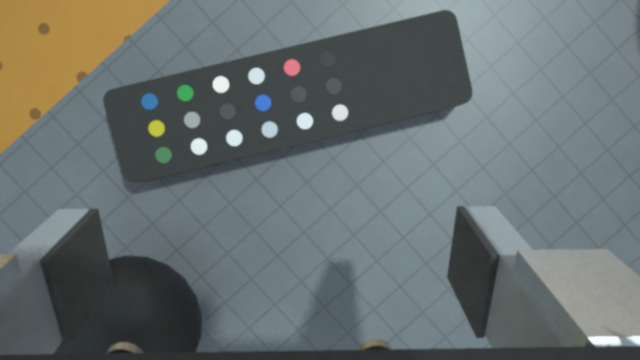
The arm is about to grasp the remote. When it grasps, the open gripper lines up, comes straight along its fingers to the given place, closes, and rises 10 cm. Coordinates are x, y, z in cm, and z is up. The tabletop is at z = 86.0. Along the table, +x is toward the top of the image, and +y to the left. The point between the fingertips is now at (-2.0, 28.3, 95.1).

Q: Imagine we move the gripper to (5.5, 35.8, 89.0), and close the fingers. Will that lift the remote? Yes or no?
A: No
